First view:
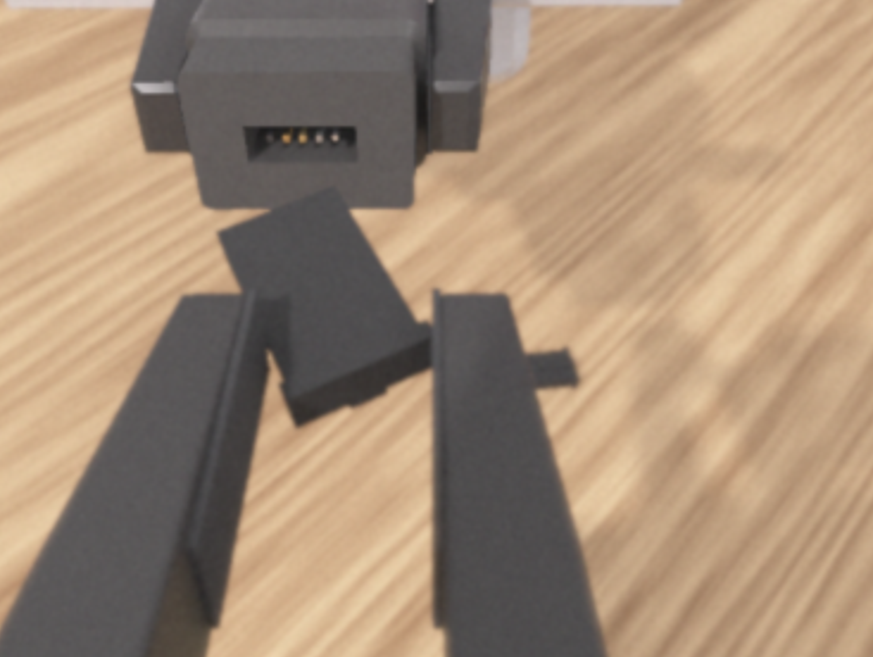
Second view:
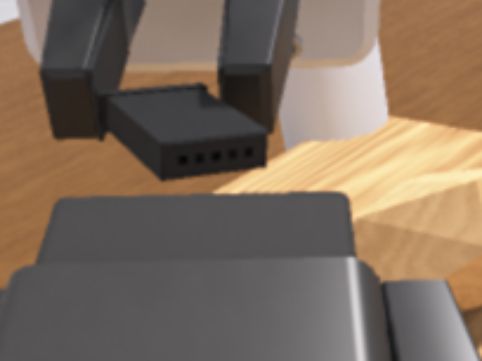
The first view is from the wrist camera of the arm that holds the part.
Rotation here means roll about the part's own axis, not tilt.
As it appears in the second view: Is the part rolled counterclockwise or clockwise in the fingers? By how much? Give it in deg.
Clockwise, 3.6 deg
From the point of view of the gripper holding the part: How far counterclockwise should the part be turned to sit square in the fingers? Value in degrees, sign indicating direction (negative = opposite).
-3.6
